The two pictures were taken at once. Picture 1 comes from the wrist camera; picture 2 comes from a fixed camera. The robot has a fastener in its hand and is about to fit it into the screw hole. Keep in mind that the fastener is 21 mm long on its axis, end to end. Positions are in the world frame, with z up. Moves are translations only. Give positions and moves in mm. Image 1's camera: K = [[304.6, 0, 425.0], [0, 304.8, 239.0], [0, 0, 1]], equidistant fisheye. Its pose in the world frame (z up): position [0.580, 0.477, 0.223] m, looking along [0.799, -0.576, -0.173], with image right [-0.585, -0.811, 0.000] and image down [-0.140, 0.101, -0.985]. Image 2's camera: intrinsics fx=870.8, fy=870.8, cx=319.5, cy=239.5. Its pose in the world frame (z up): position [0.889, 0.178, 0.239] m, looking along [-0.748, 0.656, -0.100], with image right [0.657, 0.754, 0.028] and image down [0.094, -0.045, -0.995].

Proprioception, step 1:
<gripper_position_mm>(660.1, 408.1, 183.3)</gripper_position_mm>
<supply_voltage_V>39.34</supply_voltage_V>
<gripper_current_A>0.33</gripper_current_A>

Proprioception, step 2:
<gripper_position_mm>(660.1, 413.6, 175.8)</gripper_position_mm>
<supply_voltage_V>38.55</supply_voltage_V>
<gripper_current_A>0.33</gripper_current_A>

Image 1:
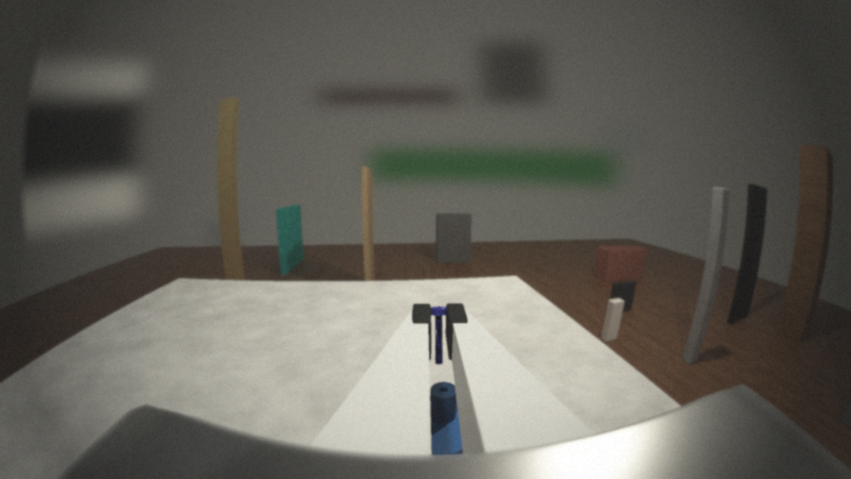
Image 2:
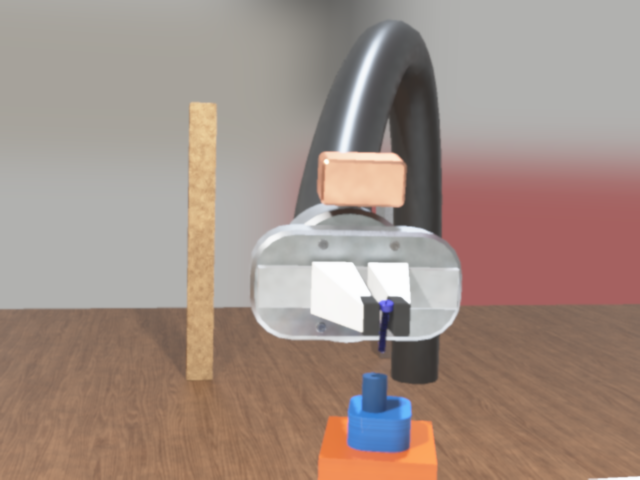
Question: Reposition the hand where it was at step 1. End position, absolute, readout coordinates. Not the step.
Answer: (660.1, 408.1, 183.3)
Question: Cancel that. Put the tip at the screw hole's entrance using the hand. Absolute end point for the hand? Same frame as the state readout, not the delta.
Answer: (657.3, 413.2, 165.2)
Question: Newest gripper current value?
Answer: 0.33 A
